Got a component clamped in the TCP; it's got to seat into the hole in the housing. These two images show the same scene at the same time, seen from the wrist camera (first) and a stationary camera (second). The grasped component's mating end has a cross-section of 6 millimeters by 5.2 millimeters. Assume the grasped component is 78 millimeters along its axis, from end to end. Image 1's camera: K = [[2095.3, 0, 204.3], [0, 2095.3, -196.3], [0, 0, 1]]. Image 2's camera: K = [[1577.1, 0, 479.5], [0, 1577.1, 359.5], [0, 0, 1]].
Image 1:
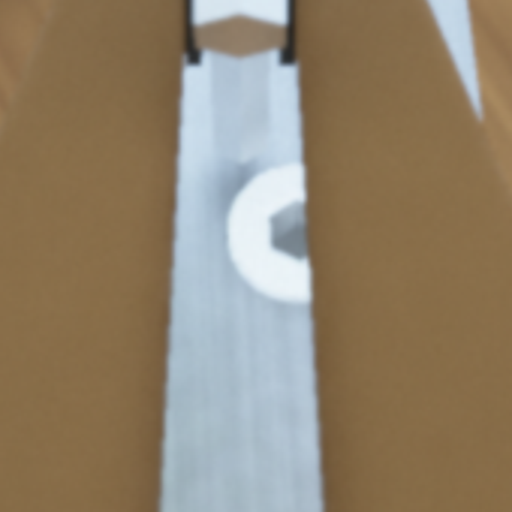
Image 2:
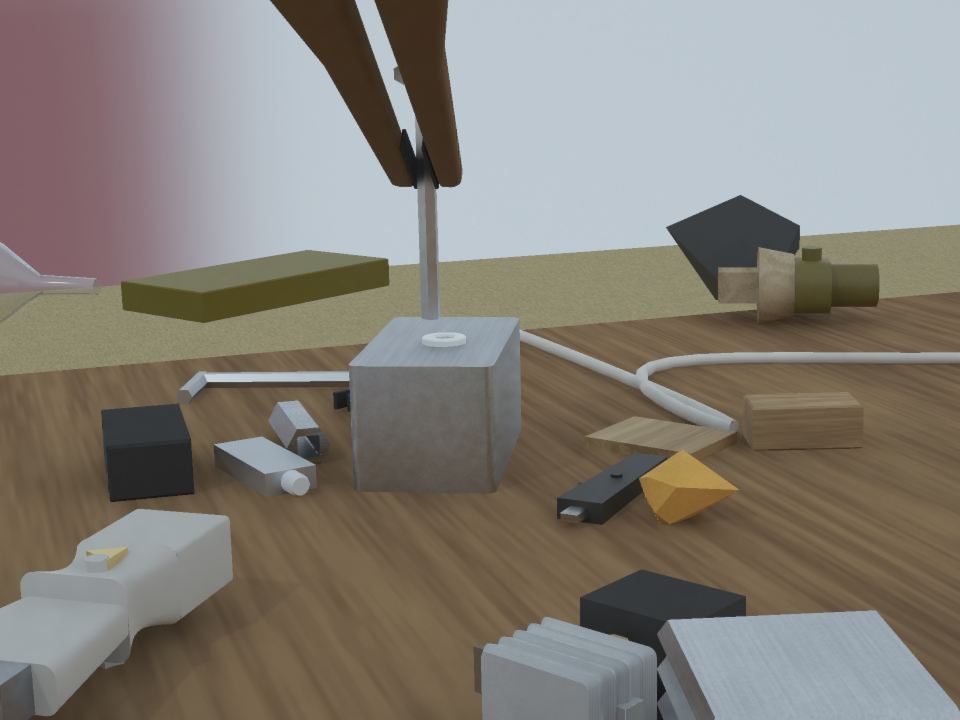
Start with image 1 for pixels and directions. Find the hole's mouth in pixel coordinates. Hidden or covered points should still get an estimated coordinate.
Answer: (298, 227)

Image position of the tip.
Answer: (240, 135)

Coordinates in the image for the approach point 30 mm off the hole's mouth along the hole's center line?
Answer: (303, 78)

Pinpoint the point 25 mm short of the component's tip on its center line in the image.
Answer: (240, 16)

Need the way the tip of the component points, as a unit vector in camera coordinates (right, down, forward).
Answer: [0.02, 0.54, 0.84]

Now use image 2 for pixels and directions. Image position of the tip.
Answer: (431, 318)

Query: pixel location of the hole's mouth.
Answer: (443, 336)

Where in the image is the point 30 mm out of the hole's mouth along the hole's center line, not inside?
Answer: (441, 235)

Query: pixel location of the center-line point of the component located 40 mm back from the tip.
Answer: (426, 186)

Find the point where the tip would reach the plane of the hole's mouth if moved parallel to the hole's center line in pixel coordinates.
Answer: (431, 331)

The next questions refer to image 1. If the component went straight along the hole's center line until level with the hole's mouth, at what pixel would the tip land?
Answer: (240, 154)

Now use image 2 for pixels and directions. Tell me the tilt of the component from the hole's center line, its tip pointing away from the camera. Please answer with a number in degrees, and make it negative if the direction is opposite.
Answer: 2.5

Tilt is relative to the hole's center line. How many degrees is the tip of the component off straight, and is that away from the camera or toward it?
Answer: 2.5°, away from the camera

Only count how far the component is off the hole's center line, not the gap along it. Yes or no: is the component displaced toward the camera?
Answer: No

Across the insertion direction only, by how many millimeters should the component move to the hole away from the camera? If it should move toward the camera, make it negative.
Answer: -8 mm

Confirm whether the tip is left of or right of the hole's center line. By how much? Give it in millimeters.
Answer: Left, 4 mm

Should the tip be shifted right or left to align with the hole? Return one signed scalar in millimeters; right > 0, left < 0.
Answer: 4

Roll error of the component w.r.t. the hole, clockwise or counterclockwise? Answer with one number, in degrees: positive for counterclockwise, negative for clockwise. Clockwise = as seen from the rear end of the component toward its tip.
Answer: -2.9

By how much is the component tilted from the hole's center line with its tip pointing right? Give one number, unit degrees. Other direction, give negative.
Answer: 0.1
